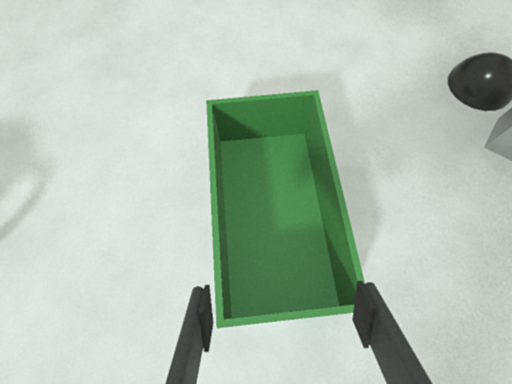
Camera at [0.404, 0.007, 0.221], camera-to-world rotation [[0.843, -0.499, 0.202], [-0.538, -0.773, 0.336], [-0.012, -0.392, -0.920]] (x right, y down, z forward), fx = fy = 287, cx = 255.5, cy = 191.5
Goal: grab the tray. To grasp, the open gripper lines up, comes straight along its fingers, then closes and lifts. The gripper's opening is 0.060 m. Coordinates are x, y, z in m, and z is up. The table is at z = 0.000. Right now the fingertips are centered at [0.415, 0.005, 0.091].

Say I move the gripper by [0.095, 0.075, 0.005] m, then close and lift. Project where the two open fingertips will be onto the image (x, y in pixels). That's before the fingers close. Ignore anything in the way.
[293, 84] and [400, 81]

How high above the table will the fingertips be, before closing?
0.096 m

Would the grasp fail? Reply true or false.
true
